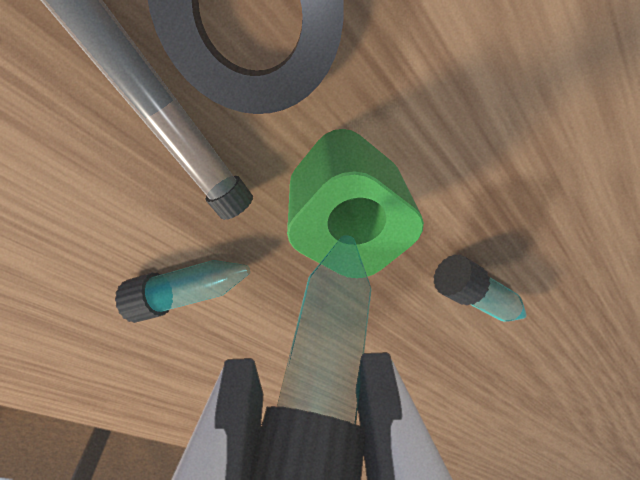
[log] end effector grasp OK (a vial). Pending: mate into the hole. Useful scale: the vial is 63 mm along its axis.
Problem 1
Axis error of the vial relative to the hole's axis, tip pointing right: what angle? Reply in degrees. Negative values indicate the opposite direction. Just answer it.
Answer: 17
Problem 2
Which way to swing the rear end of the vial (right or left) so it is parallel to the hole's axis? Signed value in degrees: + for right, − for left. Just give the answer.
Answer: 17
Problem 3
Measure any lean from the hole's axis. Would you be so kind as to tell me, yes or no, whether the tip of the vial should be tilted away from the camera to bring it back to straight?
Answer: Yes
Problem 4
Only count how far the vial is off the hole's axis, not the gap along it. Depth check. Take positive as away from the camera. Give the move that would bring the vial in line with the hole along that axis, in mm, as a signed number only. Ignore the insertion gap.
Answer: +1.8
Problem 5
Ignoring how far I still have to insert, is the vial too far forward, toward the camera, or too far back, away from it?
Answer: It's too far forward.
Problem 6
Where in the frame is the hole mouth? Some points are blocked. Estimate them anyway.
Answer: (356, 222)
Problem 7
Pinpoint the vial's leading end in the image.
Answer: (347, 239)
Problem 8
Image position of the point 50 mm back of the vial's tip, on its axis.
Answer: (314, 426)
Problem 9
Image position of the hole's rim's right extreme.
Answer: (386, 216)
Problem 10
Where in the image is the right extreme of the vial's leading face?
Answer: (354, 240)
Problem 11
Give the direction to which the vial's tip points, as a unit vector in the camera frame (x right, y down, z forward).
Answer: [0.19, -0.80, 0.57]
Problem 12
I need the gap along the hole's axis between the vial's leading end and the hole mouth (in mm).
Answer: 9.7 mm
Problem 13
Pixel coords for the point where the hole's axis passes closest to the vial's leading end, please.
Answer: (361, 241)
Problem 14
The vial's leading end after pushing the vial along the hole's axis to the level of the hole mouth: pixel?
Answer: (344, 220)
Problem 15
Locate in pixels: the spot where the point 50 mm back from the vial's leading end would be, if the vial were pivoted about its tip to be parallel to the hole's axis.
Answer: (378, 415)
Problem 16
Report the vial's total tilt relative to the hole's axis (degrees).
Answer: 20°
